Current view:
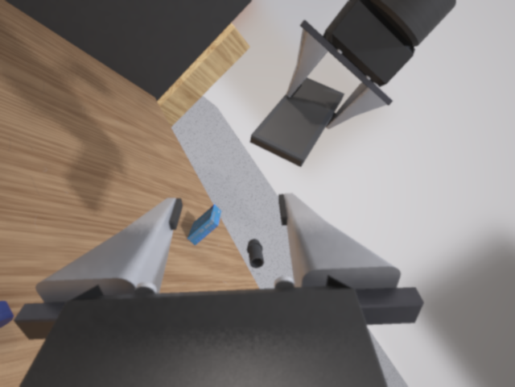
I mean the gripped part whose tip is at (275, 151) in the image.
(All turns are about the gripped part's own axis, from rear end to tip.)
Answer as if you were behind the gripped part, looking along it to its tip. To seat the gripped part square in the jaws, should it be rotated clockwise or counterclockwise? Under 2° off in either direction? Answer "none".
counterclockwise

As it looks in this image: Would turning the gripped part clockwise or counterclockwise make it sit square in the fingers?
clockwise
